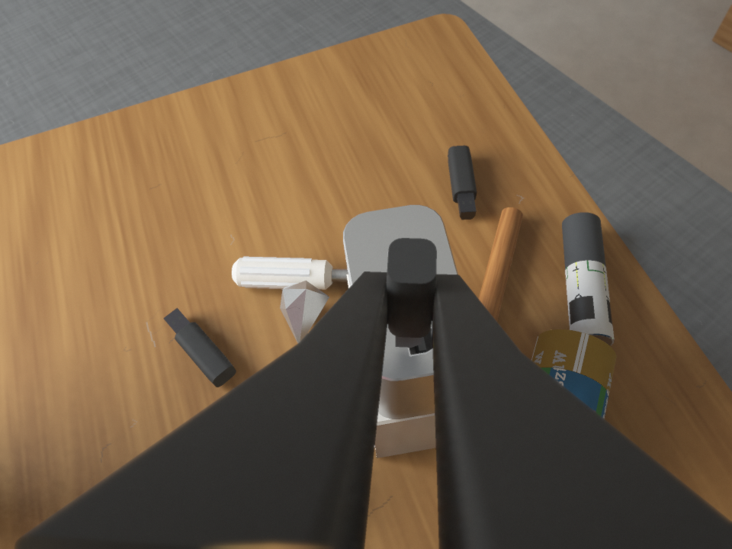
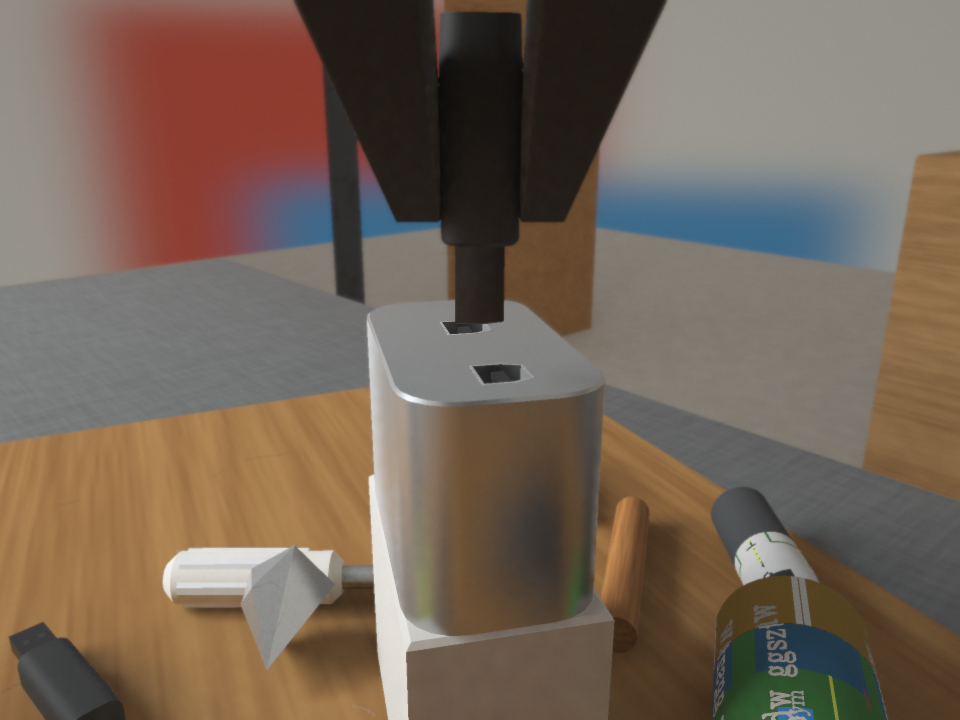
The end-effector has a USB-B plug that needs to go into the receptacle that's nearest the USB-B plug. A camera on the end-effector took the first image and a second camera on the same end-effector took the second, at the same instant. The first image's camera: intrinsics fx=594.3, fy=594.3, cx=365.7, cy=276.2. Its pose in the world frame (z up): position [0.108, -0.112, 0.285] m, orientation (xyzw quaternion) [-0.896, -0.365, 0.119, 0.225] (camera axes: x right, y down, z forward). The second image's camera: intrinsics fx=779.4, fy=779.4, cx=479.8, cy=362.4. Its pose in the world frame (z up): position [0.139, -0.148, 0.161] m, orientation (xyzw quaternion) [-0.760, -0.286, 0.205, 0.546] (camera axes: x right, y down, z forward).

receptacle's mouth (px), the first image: (420, 339)
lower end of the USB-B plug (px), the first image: (408, 334)
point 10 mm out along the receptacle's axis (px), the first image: (421, 325)
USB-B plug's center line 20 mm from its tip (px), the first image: (410, 304)
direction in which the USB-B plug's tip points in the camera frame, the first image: [0.05, 0.47, 0.88]
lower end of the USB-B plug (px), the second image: (479, 317)
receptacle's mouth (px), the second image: (502, 373)
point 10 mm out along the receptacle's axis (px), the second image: (502, 313)
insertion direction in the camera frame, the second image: [0.00, 0.95, 0.32]
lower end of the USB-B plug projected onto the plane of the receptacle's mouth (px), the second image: (479, 379)
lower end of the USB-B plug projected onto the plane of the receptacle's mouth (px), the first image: (408, 348)

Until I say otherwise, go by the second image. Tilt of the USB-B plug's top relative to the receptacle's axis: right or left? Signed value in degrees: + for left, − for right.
0

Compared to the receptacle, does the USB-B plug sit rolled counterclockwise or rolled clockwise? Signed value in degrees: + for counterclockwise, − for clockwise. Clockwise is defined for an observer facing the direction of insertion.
-13

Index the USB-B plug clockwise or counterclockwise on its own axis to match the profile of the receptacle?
counterclockwise

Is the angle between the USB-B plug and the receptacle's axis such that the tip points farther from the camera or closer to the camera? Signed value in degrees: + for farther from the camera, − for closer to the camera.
1

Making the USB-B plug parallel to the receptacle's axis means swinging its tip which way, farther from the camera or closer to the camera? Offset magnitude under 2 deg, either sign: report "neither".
neither

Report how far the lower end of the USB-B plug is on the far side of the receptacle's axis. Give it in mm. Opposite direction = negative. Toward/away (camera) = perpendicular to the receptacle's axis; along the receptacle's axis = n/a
-3.2
